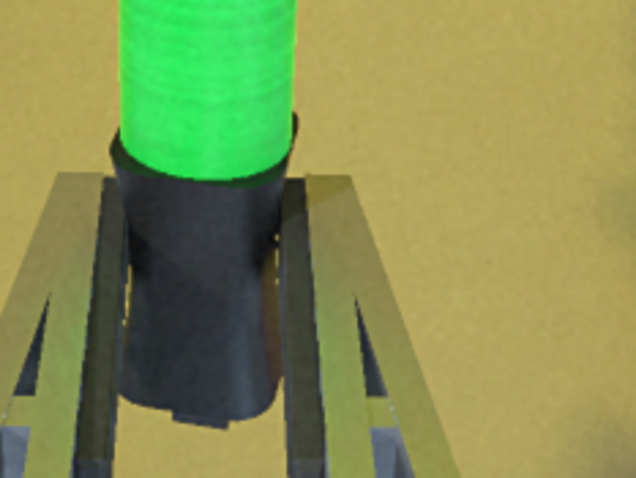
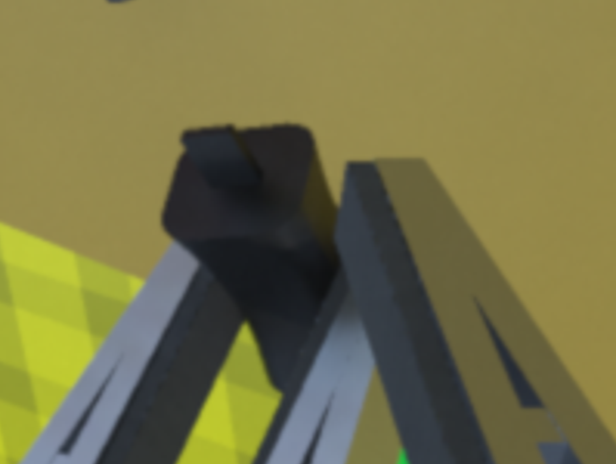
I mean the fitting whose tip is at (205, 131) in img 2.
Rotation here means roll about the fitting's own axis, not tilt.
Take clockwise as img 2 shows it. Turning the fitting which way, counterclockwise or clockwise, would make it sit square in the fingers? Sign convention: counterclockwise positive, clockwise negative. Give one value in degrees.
-13
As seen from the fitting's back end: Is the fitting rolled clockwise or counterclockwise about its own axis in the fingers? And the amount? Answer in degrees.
13° clockwise
